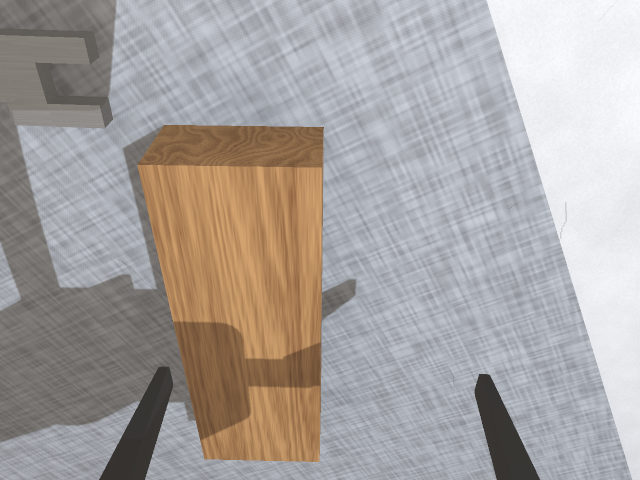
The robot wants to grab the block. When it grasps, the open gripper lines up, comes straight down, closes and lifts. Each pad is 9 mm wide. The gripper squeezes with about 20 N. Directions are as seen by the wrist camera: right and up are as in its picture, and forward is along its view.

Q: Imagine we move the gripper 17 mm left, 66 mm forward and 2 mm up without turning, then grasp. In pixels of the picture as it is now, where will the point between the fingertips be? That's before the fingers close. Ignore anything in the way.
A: (281, 331)

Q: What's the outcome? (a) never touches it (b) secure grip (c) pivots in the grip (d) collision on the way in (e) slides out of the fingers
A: b

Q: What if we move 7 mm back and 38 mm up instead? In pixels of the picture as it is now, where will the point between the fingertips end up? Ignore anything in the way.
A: (323, 248)

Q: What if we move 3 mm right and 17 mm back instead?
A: (336, 396)

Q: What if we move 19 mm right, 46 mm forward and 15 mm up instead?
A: (373, 306)

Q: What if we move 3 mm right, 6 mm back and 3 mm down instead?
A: (335, 395)

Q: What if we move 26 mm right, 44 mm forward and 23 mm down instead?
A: (392, 408)

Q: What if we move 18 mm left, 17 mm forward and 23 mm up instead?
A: (267, 293)
